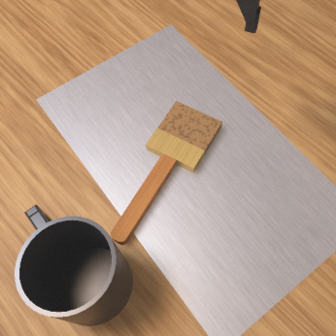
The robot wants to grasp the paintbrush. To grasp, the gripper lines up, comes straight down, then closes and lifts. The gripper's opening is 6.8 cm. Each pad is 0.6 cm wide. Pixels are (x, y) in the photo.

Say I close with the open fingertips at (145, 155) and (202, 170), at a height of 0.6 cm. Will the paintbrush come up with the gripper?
Yes.
